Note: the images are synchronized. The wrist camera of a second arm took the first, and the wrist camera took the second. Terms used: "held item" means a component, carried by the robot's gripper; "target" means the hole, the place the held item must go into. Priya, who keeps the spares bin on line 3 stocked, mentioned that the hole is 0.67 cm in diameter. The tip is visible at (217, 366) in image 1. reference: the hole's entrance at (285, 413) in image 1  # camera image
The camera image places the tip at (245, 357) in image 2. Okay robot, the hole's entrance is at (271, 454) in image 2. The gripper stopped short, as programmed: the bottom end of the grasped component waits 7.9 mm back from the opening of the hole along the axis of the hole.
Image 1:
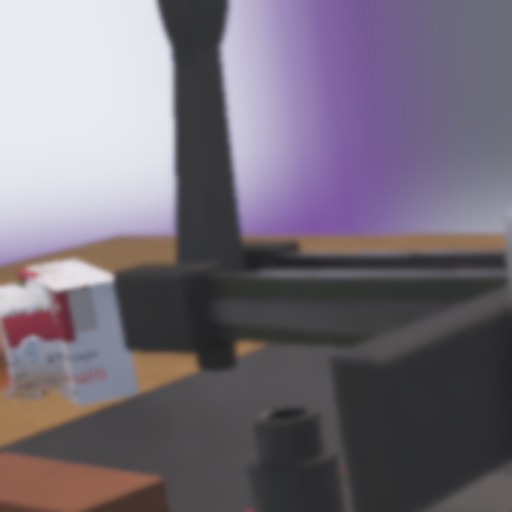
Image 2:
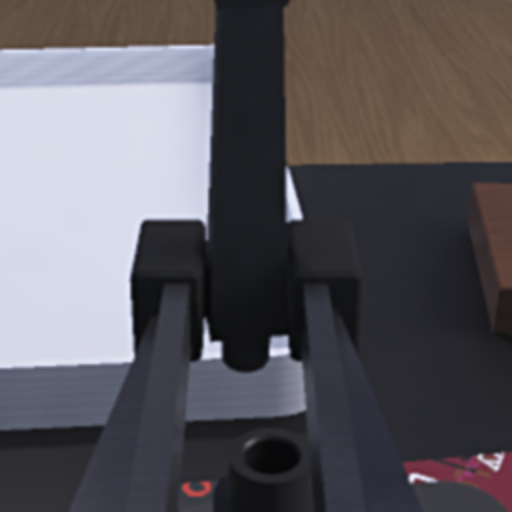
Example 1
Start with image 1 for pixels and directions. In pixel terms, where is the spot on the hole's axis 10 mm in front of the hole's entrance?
(275, 350)
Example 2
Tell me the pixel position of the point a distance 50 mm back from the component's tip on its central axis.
(194, 27)
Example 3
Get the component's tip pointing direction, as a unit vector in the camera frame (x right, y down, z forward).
[-0.03, 0.94, 0.34]
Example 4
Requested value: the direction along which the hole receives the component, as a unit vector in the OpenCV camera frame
[0.08, 0.95, 0.30]
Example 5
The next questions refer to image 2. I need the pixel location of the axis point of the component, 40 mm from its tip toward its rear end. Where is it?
(248, 66)
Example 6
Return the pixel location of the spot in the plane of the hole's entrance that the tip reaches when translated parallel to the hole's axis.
(245, 407)
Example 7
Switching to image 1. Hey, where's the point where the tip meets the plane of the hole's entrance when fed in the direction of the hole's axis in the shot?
(225, 415)
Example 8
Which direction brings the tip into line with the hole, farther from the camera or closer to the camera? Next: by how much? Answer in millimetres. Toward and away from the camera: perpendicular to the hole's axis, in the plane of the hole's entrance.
closer, 4 mm
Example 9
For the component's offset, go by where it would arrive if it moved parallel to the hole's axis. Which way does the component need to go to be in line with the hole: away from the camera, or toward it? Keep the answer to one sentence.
It needs to go toward the camera.
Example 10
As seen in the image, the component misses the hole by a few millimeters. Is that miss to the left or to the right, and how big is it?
To the left, 9 mm
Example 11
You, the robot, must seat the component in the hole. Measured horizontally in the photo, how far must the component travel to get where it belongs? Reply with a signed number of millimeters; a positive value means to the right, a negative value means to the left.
+9 mm
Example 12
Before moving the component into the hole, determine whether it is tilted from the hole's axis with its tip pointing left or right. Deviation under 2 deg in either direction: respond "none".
left
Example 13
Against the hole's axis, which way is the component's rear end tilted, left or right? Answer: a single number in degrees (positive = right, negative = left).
5
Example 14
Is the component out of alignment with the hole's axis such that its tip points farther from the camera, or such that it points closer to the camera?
farther
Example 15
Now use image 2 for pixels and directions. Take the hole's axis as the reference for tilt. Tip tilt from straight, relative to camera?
7° away from the camera.
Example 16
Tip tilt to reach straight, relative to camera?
7° toward the camera.
